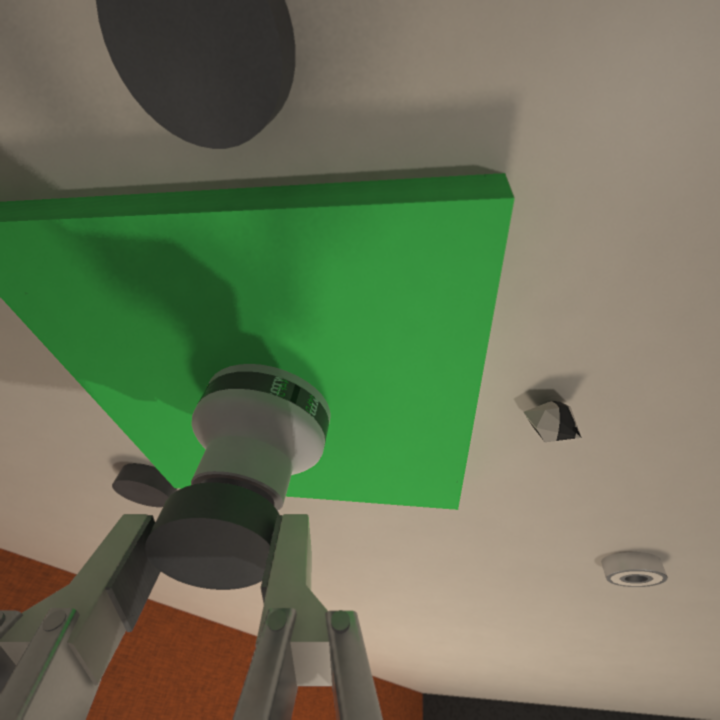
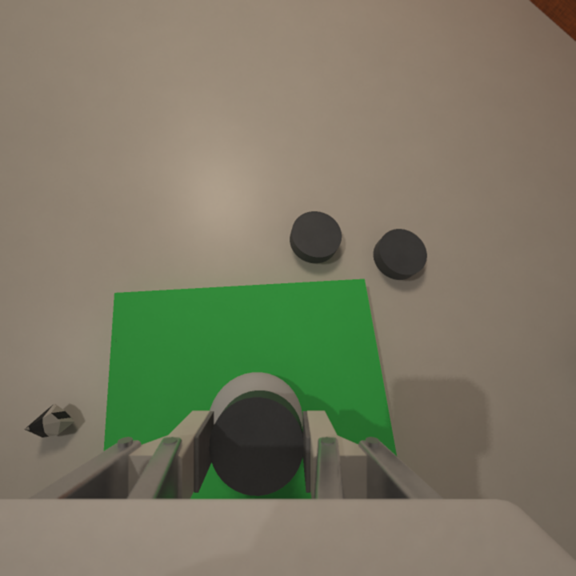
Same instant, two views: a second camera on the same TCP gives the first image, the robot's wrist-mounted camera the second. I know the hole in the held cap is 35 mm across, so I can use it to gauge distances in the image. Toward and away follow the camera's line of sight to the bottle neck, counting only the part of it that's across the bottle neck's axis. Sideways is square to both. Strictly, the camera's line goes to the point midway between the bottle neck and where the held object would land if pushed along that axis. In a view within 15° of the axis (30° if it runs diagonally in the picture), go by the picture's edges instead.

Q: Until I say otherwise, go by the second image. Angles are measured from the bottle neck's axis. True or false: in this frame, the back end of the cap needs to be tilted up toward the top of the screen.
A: True
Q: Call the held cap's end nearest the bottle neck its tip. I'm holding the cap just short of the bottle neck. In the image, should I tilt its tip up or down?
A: Down
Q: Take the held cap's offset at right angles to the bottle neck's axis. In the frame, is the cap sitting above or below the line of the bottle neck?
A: Below
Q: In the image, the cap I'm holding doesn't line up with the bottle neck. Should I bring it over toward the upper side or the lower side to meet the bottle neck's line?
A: upper
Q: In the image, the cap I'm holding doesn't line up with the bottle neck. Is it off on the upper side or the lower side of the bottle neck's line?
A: lower
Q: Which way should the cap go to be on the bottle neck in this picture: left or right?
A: left
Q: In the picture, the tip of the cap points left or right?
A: right
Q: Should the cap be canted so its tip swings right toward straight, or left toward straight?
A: Left
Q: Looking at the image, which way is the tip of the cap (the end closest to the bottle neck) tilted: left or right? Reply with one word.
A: right
